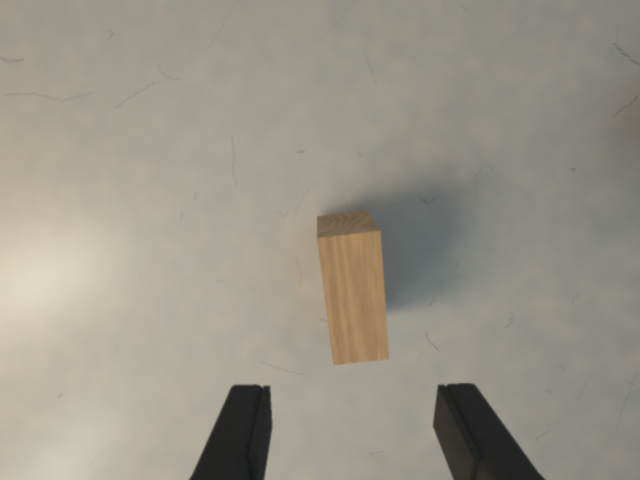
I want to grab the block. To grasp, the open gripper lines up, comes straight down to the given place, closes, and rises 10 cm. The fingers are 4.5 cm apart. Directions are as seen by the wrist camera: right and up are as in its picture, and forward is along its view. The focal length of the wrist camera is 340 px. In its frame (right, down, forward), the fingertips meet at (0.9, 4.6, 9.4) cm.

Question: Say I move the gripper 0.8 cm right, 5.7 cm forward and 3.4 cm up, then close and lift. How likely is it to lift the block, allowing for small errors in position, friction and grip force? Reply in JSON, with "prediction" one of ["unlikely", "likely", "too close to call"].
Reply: {"prediction": "likely"}
